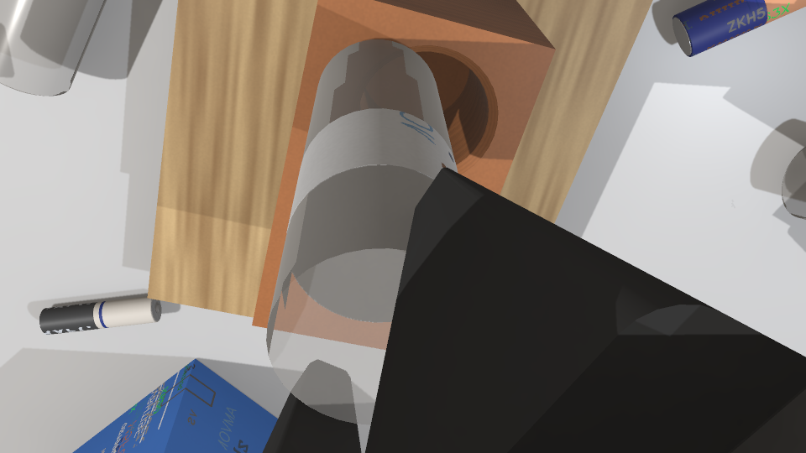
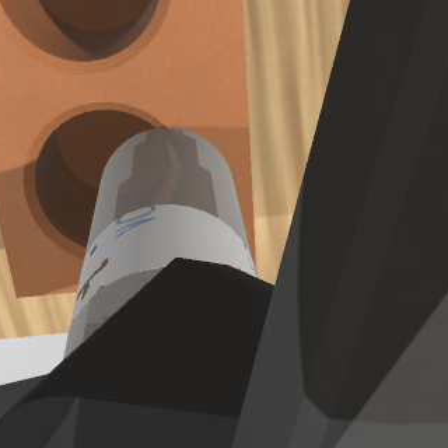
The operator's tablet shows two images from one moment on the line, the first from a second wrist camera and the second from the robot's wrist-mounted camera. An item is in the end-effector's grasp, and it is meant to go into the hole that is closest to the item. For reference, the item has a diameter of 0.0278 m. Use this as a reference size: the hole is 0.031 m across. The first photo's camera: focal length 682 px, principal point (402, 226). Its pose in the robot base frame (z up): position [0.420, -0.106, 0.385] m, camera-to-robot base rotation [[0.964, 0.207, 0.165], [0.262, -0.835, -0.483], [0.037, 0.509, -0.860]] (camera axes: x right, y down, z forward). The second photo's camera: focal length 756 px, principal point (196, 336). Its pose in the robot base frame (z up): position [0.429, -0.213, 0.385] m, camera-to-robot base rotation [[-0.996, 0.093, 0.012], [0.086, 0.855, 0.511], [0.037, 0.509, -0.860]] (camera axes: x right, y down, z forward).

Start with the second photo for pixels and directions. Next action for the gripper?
Shift the item 12.2 mm left. Then guide it straight in.
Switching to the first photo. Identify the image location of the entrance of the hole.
(424, 118)
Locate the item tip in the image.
(377, 98)
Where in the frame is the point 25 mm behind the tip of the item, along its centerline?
(378, 141)
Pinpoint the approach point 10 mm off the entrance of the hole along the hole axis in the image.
(427, 135)
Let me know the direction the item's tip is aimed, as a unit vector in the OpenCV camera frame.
[-0.04, -0.51, 0.86]
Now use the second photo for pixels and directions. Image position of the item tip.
(167, 193)
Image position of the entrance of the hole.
(108, 187)
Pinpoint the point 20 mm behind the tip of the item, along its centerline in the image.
(167, 230)
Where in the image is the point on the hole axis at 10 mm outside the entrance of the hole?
(105, 205)
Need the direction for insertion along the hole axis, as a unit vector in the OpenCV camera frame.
[-0.04, -0.51, 0.86]
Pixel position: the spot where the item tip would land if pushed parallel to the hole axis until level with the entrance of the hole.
(167, 192)
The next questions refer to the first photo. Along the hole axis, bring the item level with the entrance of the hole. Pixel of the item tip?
(377, 97)
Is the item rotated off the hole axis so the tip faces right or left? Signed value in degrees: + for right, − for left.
0.0
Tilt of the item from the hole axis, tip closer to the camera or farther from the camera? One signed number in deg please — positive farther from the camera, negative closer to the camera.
0.0
